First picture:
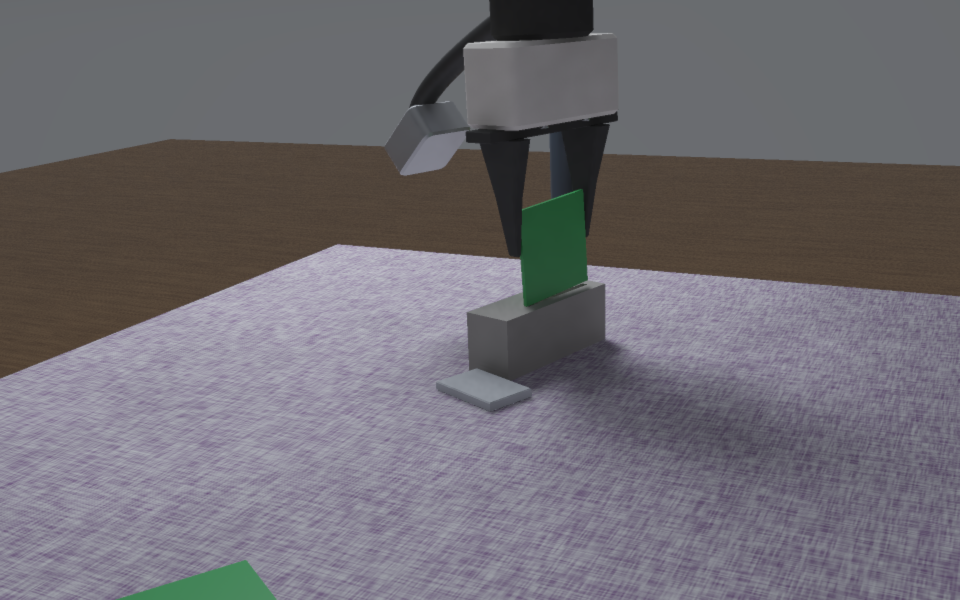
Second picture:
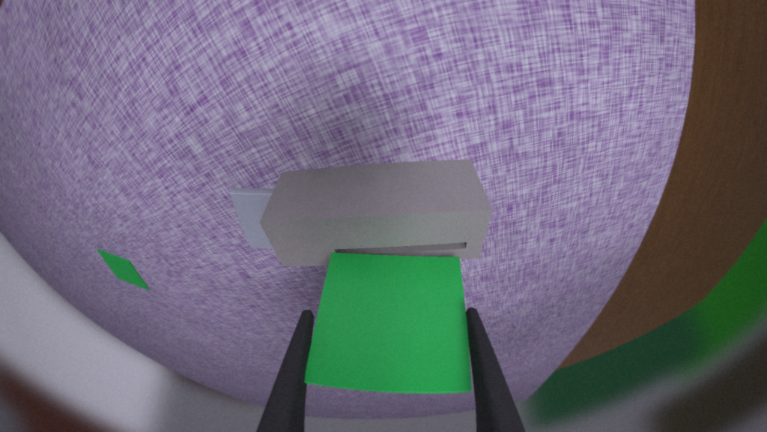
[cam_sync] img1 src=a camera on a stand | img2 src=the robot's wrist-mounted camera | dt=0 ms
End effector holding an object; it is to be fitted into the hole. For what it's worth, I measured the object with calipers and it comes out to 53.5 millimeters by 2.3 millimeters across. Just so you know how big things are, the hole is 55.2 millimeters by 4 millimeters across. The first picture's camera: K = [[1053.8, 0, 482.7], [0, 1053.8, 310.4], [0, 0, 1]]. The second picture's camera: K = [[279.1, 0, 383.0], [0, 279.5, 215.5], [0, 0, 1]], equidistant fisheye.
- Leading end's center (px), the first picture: (556, 293)
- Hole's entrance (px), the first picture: (556, 294)
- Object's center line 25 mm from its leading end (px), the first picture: (554, 251)
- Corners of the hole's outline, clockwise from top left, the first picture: (523, 305), (582, 283), (587, 284), (528, 306)
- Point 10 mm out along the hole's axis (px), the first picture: (556, 277)
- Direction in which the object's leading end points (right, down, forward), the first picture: [0.08, 0.94, 0.34]
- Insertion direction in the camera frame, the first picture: [0.04, 0.96, 0.29]
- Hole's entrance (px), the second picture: (400, 249)
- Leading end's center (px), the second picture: (395, 256)
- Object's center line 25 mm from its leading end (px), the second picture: (392, 310)
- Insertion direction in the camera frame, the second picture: [0.00, -0.69, 0.72]
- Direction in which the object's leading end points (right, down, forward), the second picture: [0.07, -0.69, 0.72]
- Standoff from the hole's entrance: 1.9 mm
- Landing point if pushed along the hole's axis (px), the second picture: (395, 253)
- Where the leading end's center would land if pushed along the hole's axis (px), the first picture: (556, 296)
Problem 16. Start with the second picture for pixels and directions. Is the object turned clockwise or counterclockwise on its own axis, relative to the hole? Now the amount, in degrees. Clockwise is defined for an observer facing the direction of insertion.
3° clockwise
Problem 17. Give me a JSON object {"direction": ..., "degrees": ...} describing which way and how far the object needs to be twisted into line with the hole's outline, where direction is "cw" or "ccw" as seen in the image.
{"direction": "ccw", "degrees": 3}
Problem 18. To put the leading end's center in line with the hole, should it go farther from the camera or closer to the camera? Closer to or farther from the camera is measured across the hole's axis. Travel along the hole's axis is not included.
Closer
